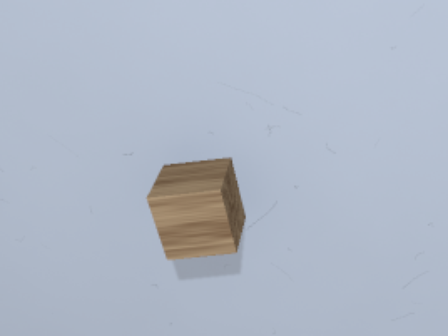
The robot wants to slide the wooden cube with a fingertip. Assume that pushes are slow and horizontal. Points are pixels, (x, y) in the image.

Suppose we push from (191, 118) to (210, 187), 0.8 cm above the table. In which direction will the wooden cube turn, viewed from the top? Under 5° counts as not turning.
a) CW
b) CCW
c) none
a
